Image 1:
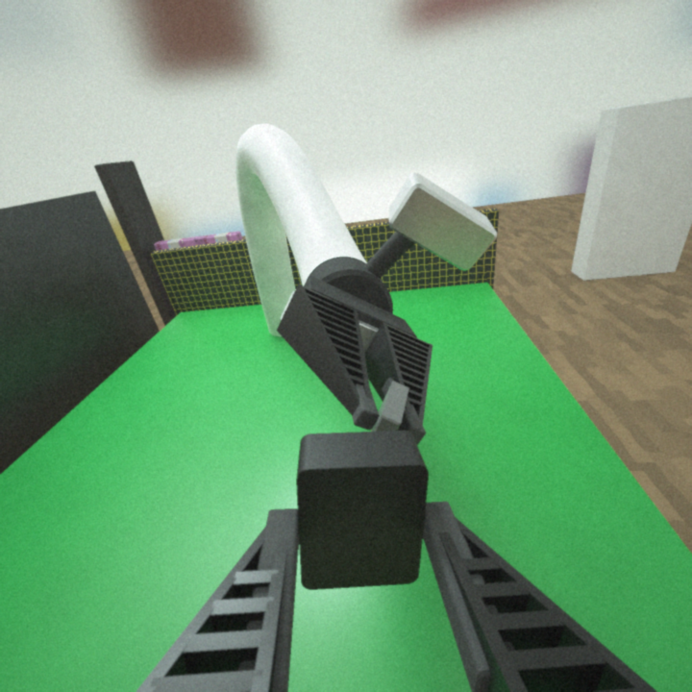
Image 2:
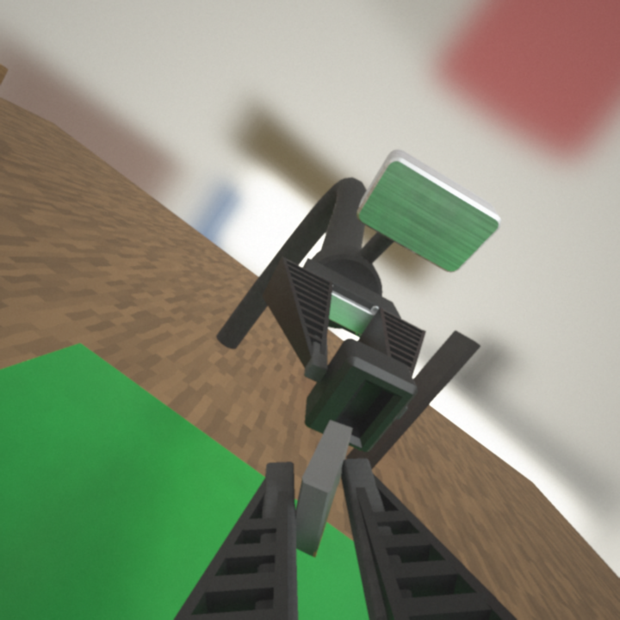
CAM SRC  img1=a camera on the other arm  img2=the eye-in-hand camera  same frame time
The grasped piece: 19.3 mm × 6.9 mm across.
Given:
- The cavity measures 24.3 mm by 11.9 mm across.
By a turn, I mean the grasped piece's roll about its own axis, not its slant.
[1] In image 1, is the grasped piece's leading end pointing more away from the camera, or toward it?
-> Toward
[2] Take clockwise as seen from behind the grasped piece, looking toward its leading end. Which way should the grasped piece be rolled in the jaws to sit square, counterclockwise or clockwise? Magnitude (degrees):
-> 10° counterclockwise
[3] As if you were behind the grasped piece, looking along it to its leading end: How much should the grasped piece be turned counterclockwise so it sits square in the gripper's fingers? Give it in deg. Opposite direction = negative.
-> 10
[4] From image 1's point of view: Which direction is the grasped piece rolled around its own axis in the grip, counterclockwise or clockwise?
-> Counterclockwise
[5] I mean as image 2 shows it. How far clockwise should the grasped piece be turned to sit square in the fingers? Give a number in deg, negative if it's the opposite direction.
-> -10
